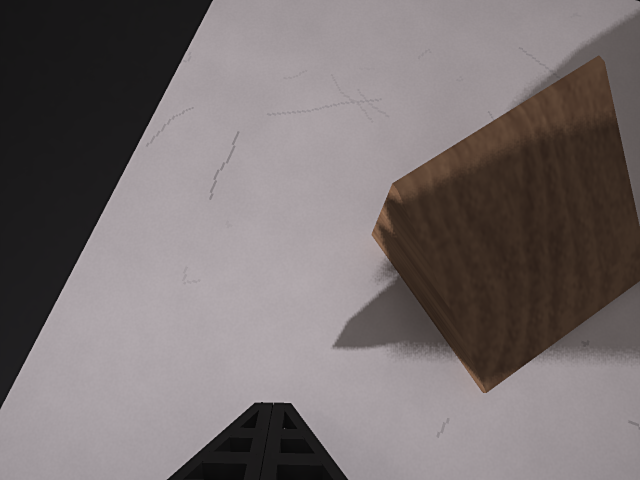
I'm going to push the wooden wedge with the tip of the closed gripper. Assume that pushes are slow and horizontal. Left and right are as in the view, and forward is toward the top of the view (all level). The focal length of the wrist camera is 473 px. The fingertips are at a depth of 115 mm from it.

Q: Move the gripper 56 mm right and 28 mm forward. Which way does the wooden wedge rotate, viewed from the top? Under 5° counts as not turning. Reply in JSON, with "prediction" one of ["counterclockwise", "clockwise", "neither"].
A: {"prediction": "counterclockwise"}

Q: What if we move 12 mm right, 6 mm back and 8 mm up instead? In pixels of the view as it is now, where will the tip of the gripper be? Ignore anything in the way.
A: (323, 441)

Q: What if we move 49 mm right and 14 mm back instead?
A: (478, 471)

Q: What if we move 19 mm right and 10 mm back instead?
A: (353, 453)
